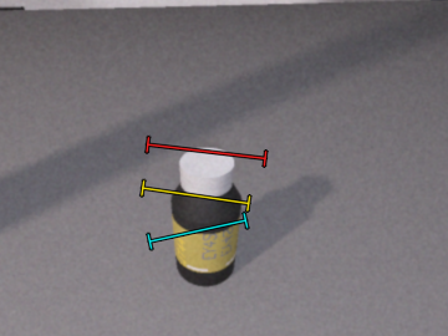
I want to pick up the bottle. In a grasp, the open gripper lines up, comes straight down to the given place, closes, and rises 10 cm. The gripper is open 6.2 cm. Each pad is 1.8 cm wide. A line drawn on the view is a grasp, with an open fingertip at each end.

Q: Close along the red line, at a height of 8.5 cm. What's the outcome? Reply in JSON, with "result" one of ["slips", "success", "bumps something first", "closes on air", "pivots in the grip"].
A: {"result": "closes on air"}
